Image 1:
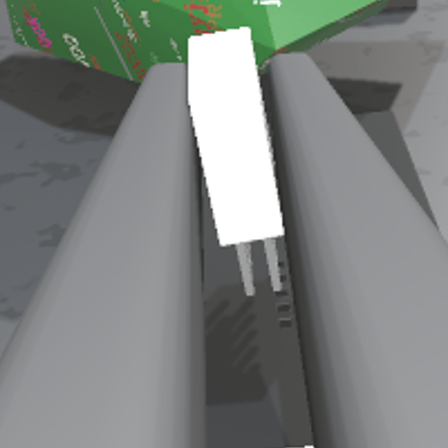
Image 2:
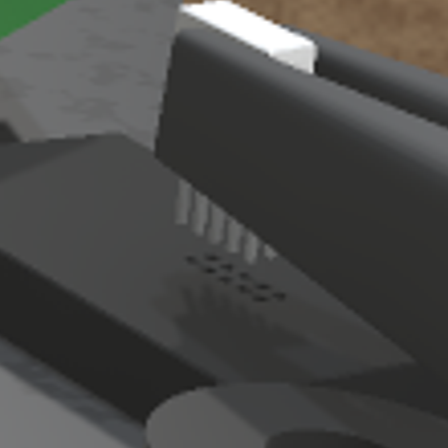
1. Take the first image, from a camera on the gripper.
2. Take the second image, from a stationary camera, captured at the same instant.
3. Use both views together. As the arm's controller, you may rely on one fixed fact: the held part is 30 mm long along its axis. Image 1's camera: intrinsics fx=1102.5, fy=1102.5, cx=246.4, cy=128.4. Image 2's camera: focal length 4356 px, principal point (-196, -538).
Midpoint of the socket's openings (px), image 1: (294, 290)
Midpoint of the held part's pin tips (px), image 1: (260, 261)
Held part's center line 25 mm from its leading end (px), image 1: (227, 93)
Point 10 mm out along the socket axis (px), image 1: (287, 228)
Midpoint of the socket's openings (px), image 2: (235, 277)
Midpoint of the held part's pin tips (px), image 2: (225, 239)
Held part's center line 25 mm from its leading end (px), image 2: (242, 59)
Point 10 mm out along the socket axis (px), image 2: (246, 206)
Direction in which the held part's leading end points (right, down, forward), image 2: [-0.07, 0.98, 0.21]
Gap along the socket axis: 6.3 mm
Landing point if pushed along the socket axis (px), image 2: (218, 284)
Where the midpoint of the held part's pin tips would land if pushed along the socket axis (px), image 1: (265, 299)
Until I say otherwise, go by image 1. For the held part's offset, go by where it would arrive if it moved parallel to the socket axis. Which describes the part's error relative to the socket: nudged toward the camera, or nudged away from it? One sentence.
It's nudged toward the camera.
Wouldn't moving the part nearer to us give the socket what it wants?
No
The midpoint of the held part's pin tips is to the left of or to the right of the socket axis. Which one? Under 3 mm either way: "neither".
Left
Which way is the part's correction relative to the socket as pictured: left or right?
Right
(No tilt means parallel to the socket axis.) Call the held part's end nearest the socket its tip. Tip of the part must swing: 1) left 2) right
1
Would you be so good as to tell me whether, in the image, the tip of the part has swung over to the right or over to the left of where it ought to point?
It has swung 4° over to the right.
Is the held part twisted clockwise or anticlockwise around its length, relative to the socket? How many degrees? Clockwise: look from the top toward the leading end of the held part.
0 degrees
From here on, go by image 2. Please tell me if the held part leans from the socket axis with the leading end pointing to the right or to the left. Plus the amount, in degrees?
Right, 3 degrees
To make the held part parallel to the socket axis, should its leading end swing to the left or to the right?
Left
